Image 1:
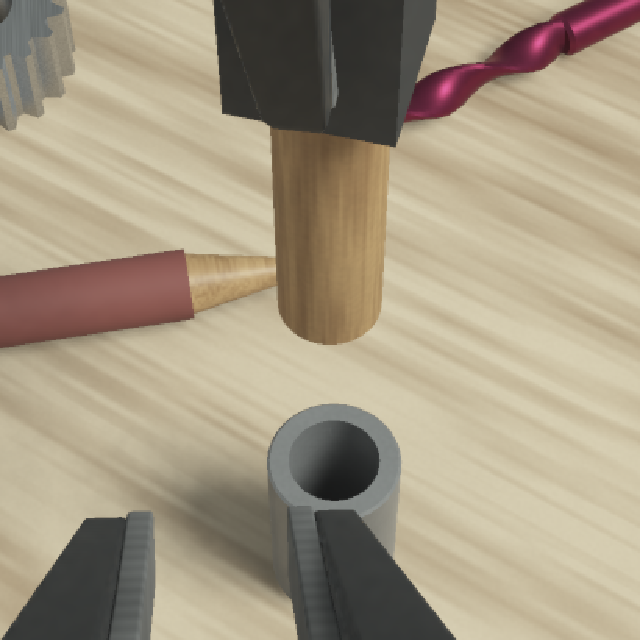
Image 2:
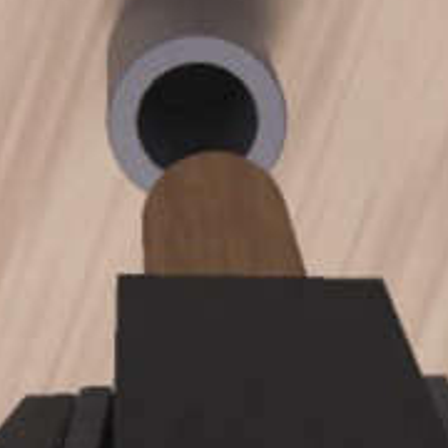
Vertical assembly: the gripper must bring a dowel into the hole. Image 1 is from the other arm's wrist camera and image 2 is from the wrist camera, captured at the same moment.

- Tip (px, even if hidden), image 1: (329, 304)
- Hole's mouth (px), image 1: (334, 460)
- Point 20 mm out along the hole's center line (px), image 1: (334, 385)
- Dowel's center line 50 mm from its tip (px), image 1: (330, 8)
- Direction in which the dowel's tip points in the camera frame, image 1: [0.03, 0.57, 0.82]
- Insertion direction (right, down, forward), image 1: [0.03, 0.57, 0.82]
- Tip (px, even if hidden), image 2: (214, 220)
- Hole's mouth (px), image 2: (197, 122)
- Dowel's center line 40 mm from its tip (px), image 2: (243, 389)
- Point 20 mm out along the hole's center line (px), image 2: (206, 172)
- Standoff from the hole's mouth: 38 mm
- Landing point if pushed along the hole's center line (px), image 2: (196, 115)
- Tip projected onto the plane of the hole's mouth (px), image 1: (329, 459)
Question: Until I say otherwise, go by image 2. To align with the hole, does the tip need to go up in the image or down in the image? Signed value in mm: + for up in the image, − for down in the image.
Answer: -1
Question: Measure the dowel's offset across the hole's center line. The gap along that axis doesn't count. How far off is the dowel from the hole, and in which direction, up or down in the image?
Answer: 1 mm up
